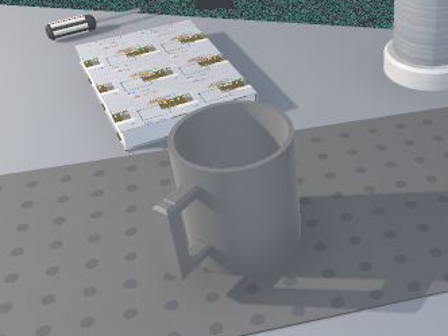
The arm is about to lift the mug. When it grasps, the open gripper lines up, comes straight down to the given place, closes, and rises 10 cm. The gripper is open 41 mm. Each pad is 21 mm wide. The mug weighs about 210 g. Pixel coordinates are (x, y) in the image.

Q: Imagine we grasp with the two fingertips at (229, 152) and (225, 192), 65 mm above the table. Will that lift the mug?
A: No.
